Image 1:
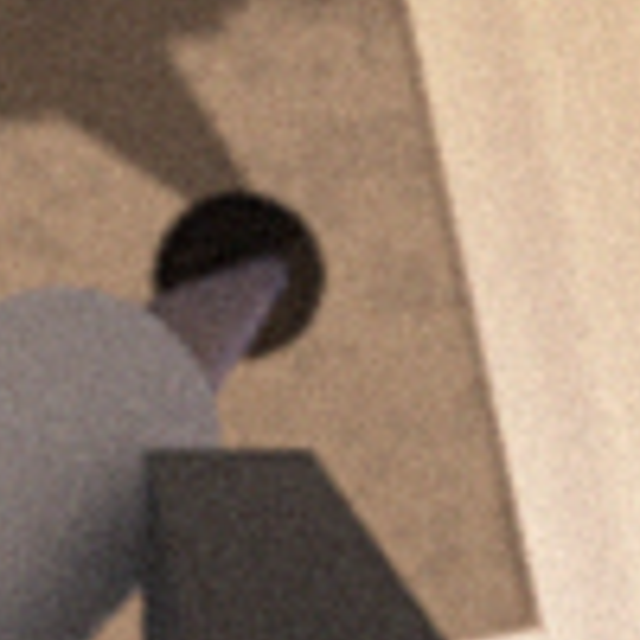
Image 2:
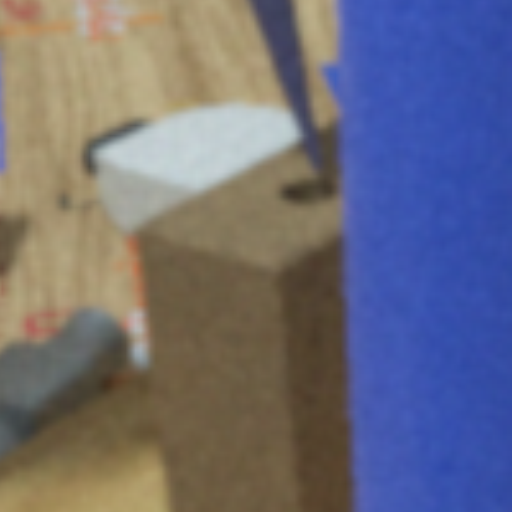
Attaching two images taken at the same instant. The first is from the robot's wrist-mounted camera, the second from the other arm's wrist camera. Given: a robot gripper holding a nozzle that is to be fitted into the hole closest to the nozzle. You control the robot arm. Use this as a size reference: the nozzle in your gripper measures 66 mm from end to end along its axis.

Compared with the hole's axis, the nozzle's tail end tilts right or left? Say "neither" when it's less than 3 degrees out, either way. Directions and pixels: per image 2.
left
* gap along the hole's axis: 3.1 mm
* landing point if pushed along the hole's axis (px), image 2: [319, 192]
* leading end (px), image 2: [318, 170]
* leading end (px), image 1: [269, 273]
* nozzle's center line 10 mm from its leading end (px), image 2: [297, 92]

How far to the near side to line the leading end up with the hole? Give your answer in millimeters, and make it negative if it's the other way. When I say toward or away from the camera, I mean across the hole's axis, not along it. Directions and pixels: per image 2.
-0.5

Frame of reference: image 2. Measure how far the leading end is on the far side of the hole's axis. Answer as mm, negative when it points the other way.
-0.5
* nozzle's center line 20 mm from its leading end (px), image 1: [147, 374]
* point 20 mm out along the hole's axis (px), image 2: [298, 40]
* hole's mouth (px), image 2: [309, 191]
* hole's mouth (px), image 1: [238, 276]

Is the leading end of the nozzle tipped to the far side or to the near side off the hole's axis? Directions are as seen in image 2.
near side

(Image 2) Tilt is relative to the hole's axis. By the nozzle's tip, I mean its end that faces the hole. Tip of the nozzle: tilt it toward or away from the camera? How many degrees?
Away, 12°
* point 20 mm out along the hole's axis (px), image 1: [261, 368]
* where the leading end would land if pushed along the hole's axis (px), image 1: [265, 261]
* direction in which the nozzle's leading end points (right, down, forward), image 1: [0.33, -0.10, 0.94]
